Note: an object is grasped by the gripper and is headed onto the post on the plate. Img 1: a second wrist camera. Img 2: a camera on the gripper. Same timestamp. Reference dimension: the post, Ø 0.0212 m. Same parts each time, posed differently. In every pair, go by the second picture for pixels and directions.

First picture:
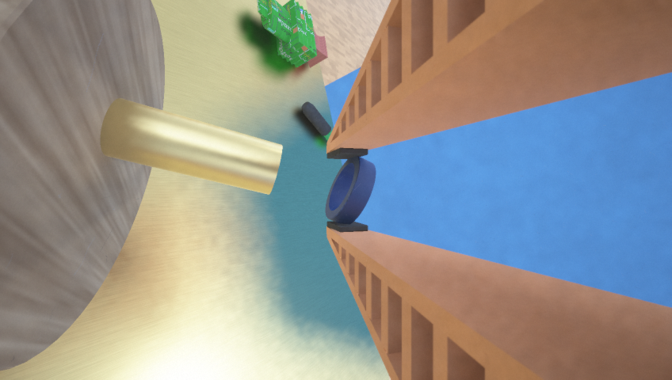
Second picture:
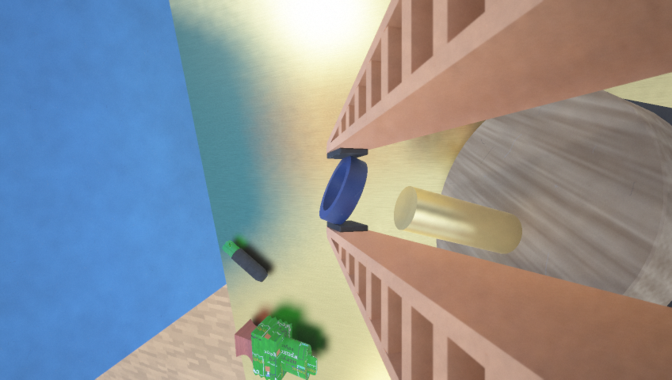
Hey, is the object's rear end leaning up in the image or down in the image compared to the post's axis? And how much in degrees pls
up, 9 deg
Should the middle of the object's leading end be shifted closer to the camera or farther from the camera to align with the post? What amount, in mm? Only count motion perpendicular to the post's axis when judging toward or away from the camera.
farther, 3.5 mm

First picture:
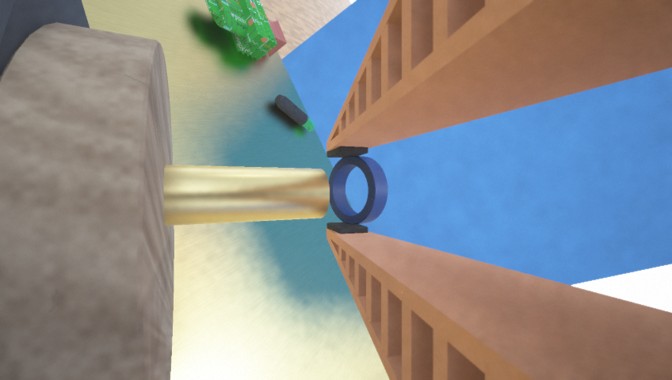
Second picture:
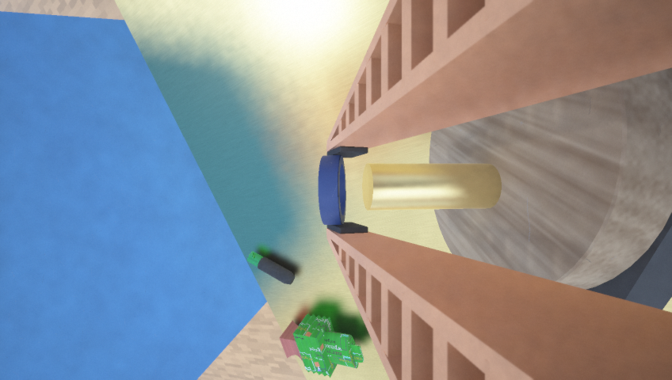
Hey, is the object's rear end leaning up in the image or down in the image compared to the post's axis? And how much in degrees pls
down, 1 deg
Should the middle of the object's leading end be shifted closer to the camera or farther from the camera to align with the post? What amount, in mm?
farther, 4.6 mm
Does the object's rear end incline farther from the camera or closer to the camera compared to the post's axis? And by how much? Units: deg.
farther, 15 deg

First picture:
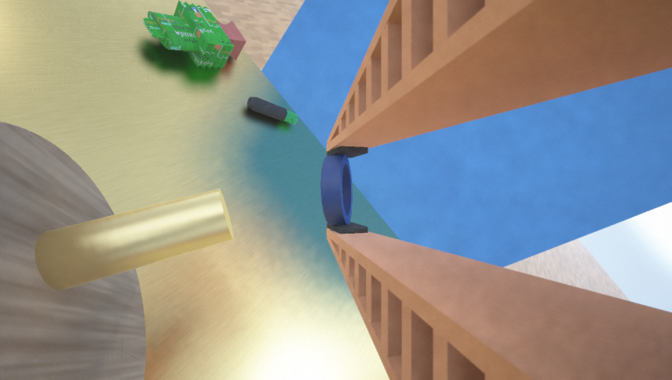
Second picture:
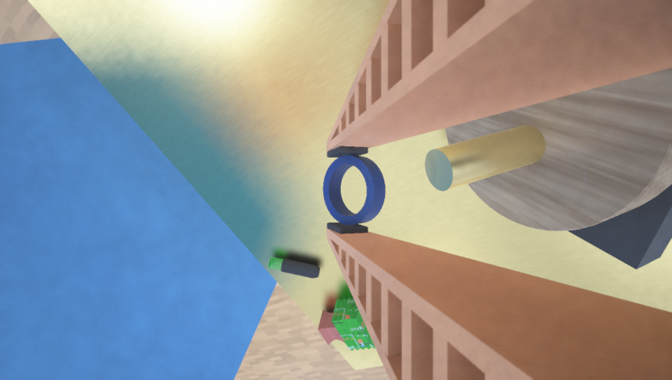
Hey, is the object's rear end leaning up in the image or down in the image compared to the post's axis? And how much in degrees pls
up, 8 deg
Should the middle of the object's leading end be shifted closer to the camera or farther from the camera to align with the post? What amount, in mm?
farther, 1.4 mm
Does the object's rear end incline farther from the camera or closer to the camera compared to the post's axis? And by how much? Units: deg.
closer, 29 deg
